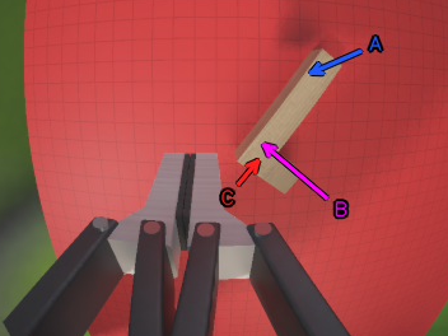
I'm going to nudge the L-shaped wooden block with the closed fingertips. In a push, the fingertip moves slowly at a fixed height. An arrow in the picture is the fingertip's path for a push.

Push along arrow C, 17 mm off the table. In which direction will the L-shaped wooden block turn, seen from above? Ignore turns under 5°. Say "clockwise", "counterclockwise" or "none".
none
